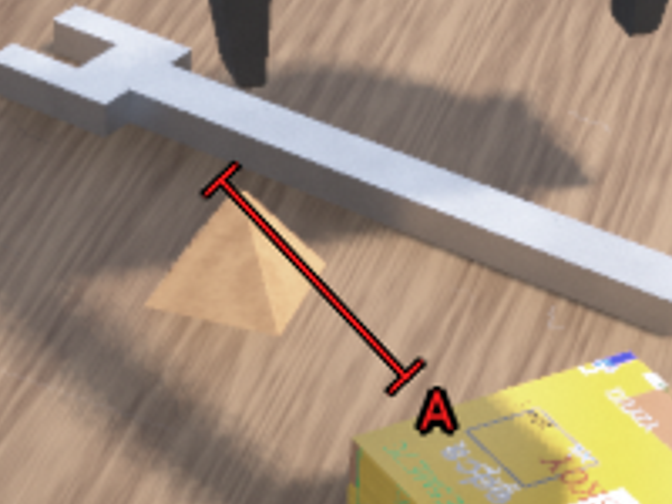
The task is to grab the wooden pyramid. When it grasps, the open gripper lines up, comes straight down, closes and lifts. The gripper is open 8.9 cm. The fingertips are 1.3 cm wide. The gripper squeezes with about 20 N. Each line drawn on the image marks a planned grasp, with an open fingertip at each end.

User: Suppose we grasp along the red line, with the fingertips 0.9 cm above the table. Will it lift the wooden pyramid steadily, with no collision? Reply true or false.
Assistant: false
